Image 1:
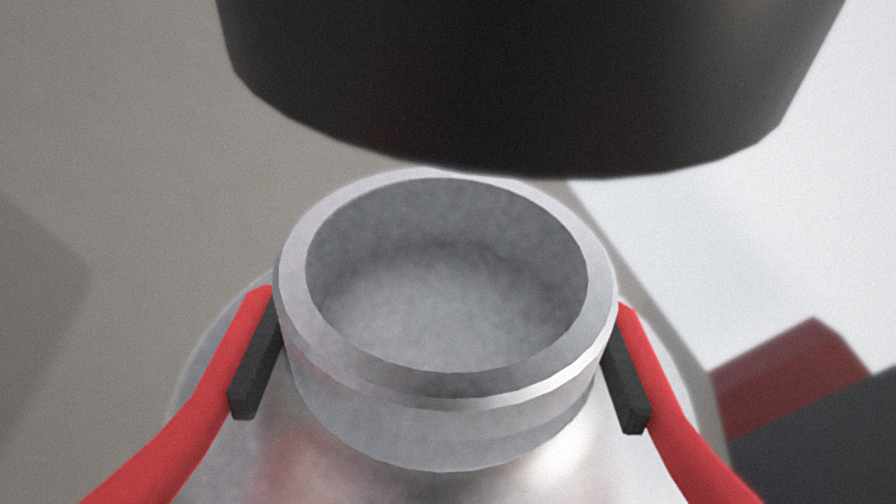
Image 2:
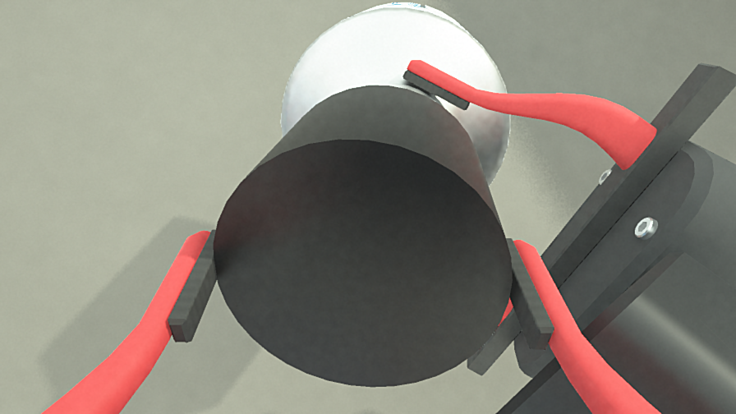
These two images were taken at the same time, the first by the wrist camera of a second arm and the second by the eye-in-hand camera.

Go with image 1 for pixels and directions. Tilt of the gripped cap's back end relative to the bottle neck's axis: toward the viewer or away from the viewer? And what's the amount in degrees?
0 degrees
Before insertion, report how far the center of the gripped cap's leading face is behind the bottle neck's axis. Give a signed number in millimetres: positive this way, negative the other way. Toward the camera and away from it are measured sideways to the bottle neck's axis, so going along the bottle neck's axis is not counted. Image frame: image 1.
1.7
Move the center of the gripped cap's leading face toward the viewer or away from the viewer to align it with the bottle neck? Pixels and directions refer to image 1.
toward
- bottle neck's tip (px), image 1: x=448, y=255
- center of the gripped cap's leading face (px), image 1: x=504, y=37
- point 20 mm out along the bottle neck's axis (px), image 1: x=462, y=65
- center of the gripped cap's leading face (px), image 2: x=378, y=187
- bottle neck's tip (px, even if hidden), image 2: x=386, y=163
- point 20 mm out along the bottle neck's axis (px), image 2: x=379, y=198
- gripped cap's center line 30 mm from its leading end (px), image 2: x=359, y=276
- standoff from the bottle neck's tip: 21.8 mm
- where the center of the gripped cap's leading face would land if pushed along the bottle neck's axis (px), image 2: x=386, y=150
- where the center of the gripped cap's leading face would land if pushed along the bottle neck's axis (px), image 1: x=477, y=247
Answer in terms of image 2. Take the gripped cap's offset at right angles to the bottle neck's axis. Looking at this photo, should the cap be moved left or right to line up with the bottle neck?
It should be moved right.
